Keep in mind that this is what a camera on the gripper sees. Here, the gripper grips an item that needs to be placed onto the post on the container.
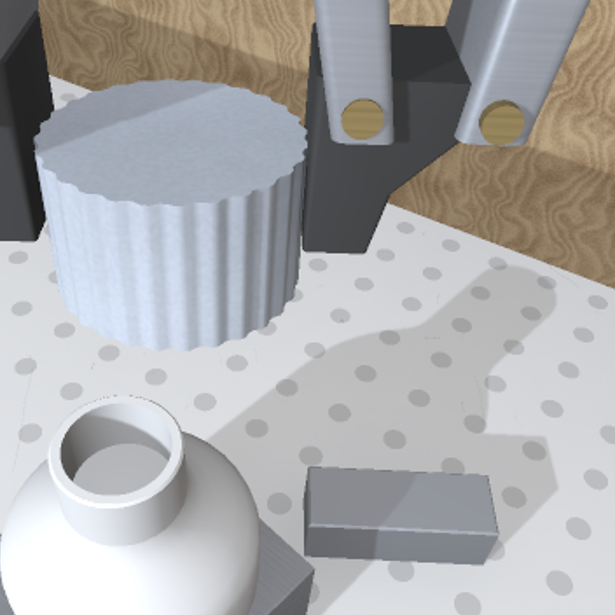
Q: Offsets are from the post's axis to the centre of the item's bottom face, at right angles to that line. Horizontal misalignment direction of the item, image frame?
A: right
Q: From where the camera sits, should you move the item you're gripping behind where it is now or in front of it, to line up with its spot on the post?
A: Behind
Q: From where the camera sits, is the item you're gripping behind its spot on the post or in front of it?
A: In front
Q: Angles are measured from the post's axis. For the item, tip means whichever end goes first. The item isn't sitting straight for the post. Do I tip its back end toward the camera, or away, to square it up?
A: Toward
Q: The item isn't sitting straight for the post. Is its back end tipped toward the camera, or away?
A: Away
